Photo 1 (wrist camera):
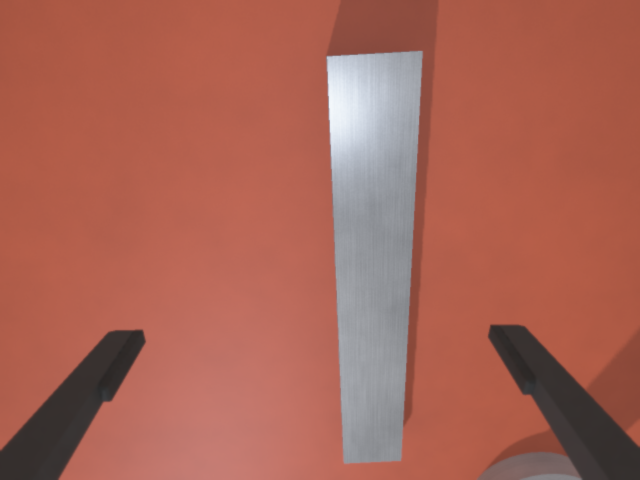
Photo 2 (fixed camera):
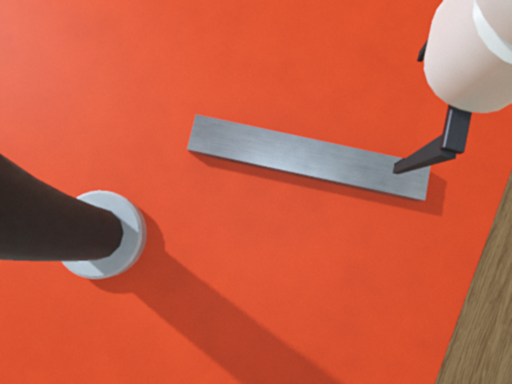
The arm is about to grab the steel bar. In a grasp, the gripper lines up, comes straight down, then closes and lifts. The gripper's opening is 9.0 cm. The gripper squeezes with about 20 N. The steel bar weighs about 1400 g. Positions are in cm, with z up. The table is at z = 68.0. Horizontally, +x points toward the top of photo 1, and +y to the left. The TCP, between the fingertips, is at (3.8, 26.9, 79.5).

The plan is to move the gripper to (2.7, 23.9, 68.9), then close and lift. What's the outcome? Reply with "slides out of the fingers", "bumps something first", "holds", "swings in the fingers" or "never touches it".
swings in the fingers

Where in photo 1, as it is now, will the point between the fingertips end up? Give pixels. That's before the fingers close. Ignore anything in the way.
(372, 217)

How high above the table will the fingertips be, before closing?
0.9 cm

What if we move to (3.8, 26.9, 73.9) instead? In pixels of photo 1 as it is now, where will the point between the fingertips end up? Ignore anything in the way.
(316, 241)

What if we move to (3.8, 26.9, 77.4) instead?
(316, 290)
